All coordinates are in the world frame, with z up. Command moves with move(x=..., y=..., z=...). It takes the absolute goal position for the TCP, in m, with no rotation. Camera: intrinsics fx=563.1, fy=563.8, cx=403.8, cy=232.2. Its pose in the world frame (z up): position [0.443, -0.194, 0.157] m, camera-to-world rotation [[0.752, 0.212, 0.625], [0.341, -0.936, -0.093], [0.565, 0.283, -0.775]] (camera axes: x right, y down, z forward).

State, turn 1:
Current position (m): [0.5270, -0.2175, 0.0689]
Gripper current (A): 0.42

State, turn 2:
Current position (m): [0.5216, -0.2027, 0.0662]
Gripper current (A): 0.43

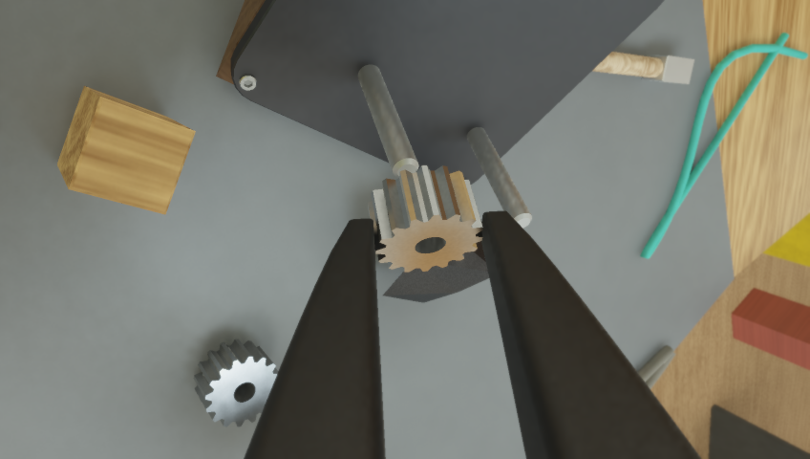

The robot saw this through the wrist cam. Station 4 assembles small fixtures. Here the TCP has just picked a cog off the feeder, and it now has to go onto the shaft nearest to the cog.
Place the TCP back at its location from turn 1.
move(x=0.5270, y=-0.2175, z=0.0689)
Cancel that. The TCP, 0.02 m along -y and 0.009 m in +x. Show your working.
Now at [0.5216, -0.2027, 0.0662]
Move by [0.0090, -0.0200, 0.0000]
x: 0.5216 + 0.0090 = 0.5306
y: -0.2027 - 0.0200 = -0.2227
z: 0.0662 + 0.0000 = 0.0662
Answer: move(x=0.5306, y=-0.2227, z=0.0662)
